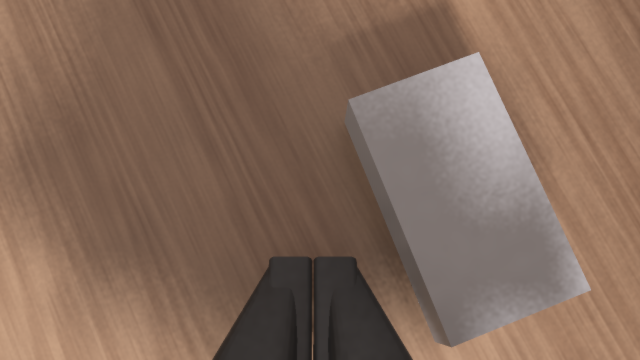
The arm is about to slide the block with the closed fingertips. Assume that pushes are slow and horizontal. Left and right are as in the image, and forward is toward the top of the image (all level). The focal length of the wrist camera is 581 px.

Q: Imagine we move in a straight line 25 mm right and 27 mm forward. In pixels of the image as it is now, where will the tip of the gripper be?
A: (431, 151)

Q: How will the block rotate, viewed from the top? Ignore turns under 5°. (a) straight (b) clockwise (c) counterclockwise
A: b
